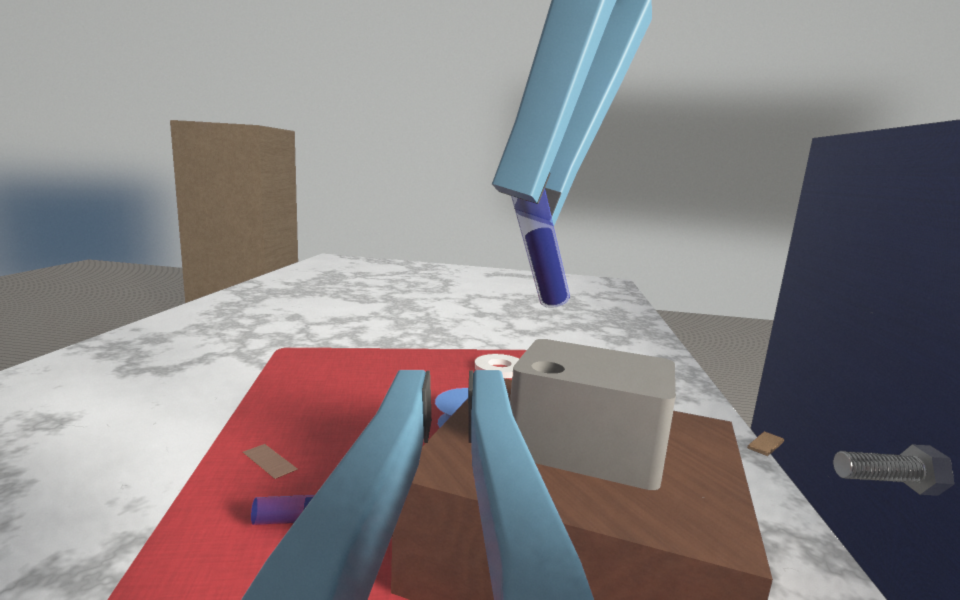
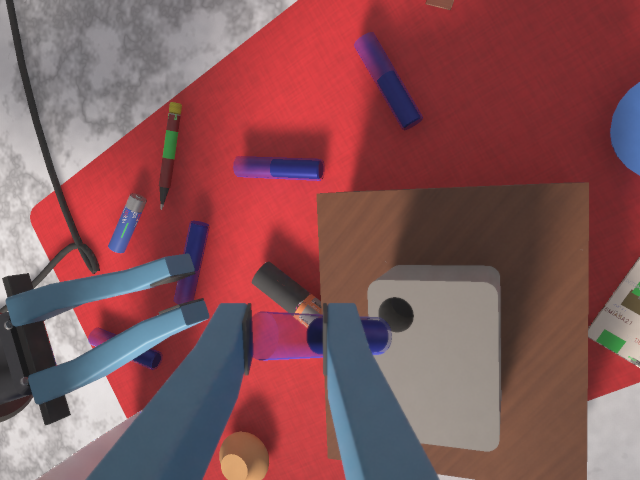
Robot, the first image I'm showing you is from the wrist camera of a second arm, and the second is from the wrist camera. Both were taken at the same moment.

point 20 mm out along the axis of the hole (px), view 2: (386, 325)
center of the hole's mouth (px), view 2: (395, 314)
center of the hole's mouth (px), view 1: (548, 367)
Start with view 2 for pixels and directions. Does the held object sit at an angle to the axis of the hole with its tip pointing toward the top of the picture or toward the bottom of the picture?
down
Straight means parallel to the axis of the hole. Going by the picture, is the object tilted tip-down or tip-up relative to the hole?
tip-down
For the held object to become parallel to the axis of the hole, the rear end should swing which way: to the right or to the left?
right
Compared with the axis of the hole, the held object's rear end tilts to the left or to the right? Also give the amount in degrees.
21° left
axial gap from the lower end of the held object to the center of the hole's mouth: 36.1 mm
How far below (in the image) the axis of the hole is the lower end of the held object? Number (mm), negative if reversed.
0.2
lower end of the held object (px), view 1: (555, 300)
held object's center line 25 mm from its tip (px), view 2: (340, 335)
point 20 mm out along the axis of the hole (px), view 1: (551, 330)
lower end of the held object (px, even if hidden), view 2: (377, 335)
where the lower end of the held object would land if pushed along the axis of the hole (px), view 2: (395, 315)
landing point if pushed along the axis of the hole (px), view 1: (548, 367)
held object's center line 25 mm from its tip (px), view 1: (544, 256)
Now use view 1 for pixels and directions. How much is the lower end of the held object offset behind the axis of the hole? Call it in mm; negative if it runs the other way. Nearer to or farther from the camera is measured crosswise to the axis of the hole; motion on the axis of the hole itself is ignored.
-0.2
